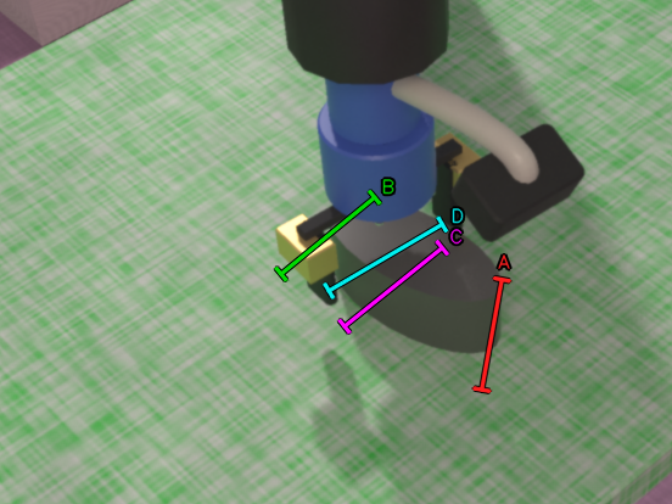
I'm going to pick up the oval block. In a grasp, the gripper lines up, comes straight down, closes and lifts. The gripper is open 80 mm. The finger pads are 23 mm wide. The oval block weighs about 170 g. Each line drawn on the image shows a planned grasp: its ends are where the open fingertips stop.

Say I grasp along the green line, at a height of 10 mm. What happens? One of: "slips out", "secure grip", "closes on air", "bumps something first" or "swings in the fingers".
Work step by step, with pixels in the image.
Open fingertips: (281, 274) and (374, 197)
Way in: clear.
The fingers overlap it by 33 mm from their tips.
They meet a corner or a slope.
That's too steep for friction to hold.
Answer: slips out
